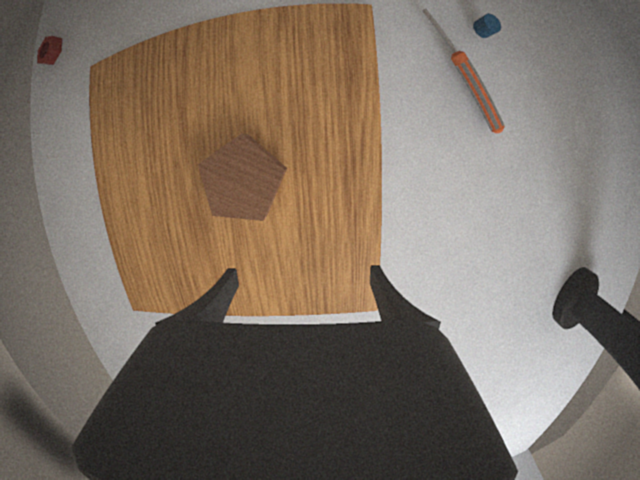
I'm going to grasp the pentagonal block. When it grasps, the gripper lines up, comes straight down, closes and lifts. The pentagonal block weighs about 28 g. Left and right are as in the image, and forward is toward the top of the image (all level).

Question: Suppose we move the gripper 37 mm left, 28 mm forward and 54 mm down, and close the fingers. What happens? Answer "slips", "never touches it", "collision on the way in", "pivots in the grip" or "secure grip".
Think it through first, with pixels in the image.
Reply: Open fingertips: (208, 210) and (308, 206)
Their height above the table: 9 mm
Way in: clear.
The fingers overlap it by 9 mm from their tips.
Width at the pads: 45 mm
Once gripped, the pads press on it about 20° from head-on.
Weight: about 28 g
Center of mass: (241, 179), 23 mm horizontally from the middle of where it's gripped
The pads can hold that.
Answer: secure grip

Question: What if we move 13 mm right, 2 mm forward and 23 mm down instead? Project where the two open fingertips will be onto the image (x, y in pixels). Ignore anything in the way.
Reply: (264, 258) and (382, 255)

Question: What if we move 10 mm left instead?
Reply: (222, 276) and (353, 274)

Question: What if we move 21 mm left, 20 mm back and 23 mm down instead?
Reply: (222, 284) and (331, 284)

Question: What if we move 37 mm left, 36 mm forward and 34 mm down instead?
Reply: (197, 207) and (308, 201)
